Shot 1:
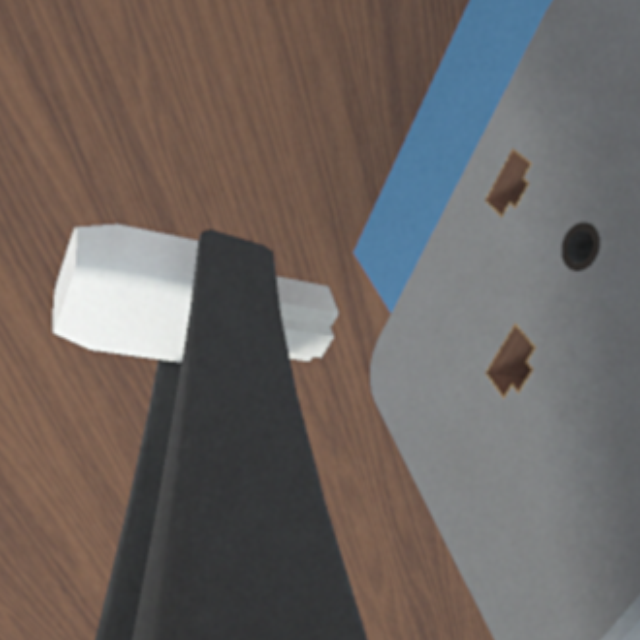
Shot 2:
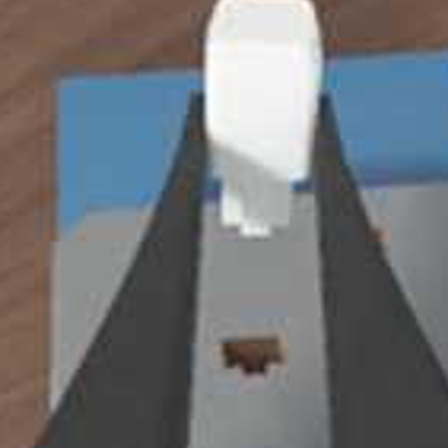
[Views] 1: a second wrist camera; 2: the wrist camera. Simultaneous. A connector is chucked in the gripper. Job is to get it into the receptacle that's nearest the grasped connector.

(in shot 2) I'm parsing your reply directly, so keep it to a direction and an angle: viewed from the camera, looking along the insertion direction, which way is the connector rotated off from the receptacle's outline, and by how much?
clockwise 7°
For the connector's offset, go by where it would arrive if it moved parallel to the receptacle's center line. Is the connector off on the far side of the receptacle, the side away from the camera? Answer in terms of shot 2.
Yes
